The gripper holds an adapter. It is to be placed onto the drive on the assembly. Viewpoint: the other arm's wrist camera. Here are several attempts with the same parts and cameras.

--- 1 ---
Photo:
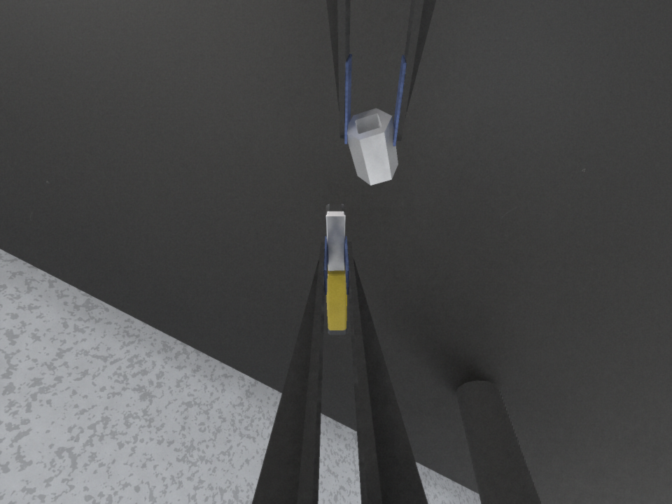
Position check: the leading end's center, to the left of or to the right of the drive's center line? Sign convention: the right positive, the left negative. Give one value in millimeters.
20
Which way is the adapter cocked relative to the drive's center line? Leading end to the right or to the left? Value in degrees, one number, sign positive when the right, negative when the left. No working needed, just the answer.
14.0
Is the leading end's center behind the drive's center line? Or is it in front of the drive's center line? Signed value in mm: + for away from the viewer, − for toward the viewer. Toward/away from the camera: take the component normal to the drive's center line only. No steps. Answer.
13
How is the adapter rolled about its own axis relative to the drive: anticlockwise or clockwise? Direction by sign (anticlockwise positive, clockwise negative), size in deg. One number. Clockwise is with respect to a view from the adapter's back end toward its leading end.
3.4
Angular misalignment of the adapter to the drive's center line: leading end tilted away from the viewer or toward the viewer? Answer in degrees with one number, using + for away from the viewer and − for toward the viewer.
16.8
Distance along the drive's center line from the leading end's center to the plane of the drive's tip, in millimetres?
14 mm

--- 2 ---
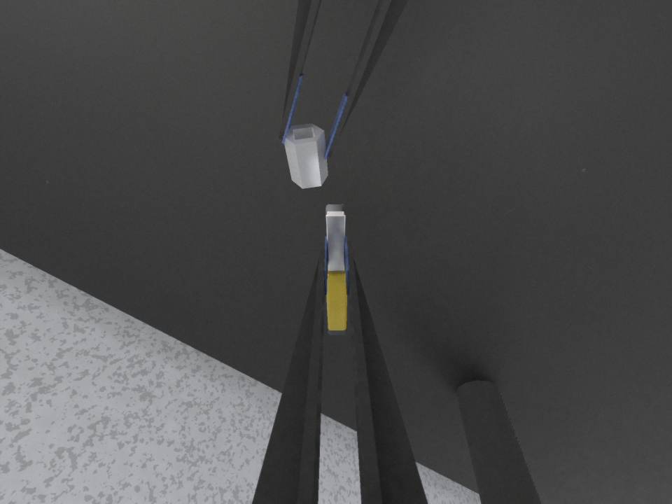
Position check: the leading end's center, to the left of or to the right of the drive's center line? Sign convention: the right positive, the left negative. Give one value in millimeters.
-12
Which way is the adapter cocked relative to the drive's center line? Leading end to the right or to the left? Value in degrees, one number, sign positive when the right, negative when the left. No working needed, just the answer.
2.9
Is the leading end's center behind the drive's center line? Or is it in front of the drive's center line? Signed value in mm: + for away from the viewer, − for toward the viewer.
28
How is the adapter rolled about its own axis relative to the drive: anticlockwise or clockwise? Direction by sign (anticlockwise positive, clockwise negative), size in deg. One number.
9.1
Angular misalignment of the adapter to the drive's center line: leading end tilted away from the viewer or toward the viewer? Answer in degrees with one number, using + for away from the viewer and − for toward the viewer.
8.9
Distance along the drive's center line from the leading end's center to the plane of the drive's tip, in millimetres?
2 mm

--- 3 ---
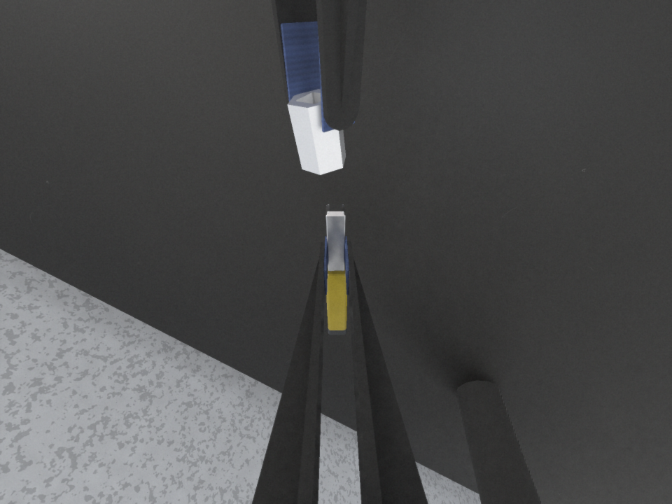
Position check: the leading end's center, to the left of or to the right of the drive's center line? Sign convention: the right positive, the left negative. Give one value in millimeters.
-5
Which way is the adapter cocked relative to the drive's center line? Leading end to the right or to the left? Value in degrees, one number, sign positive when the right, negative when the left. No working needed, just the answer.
6.6
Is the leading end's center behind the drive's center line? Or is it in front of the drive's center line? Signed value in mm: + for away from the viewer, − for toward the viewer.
-1
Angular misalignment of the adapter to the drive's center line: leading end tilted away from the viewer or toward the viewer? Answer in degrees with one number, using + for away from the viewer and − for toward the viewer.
3.0
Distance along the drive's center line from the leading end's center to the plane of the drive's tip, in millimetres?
23 mm

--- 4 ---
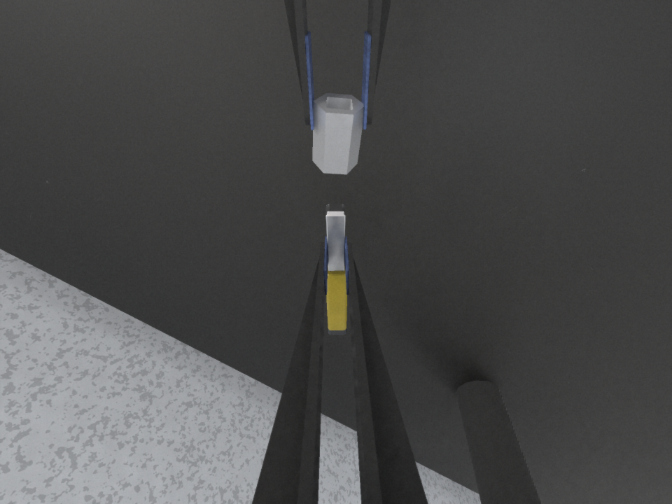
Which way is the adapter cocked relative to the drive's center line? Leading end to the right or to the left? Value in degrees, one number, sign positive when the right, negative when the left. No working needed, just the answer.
-4.6
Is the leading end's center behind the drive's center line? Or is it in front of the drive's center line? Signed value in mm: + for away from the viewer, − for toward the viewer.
5
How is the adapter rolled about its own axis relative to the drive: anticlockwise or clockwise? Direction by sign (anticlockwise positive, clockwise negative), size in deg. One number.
0.0
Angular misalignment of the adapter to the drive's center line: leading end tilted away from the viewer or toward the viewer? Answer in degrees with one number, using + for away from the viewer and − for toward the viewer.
8.0
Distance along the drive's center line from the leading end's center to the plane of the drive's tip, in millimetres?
21 mm

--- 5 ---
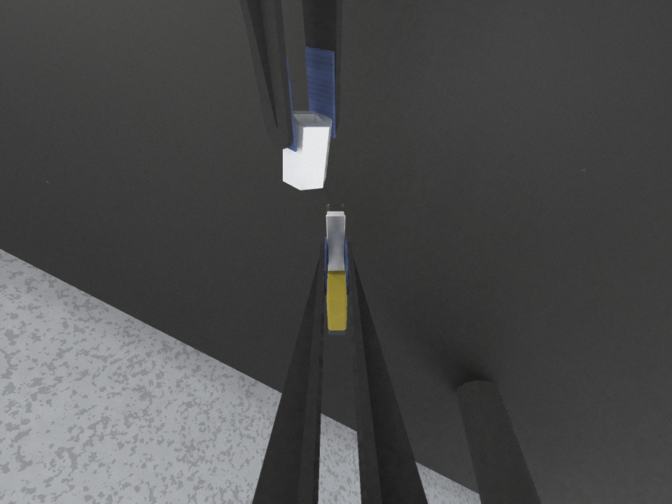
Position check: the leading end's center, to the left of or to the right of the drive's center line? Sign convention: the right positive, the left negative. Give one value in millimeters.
-13
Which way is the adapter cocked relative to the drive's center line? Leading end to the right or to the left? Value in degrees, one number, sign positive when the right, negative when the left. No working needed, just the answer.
-7.8
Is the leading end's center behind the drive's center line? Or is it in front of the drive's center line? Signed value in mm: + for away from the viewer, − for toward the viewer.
-1
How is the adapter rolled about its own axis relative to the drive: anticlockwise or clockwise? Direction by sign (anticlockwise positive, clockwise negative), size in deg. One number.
23.1
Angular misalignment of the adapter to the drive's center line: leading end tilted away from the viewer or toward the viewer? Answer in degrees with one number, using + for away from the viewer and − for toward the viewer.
0.9
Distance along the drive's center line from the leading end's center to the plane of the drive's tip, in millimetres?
16 mm

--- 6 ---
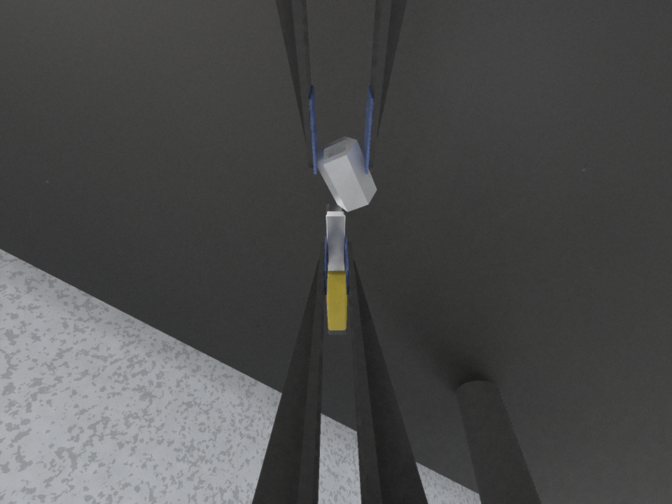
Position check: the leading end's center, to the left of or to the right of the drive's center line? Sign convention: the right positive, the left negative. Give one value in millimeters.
10
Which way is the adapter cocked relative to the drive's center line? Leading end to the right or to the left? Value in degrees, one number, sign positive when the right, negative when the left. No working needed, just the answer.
23.4
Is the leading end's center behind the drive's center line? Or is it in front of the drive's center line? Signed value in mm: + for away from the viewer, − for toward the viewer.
1
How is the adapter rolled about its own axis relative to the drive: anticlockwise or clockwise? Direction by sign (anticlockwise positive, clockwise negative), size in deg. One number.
-0.7
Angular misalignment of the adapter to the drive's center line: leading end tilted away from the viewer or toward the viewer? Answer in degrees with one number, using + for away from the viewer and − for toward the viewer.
4.2
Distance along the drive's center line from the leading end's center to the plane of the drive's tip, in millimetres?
5 mm

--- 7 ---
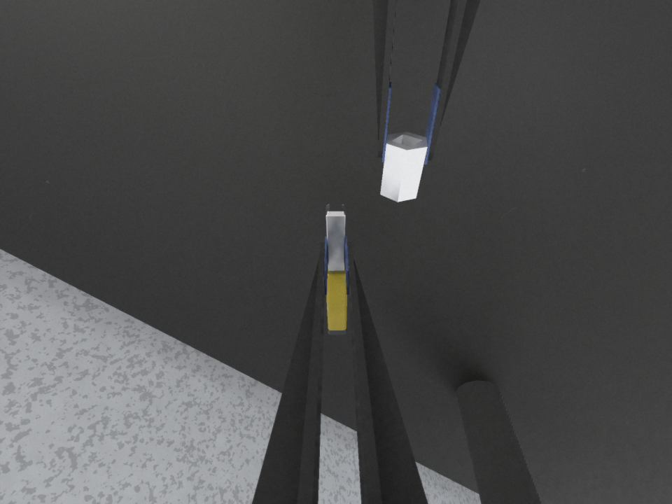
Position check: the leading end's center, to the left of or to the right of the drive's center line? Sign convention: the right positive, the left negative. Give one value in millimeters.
30
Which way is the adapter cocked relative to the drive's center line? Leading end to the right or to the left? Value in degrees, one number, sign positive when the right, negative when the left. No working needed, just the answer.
-0.8
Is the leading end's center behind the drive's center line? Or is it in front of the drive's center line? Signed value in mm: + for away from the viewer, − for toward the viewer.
14
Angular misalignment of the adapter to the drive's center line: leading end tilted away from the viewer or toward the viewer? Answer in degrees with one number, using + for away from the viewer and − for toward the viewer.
1.9
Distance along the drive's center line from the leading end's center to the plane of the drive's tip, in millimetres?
3 mm
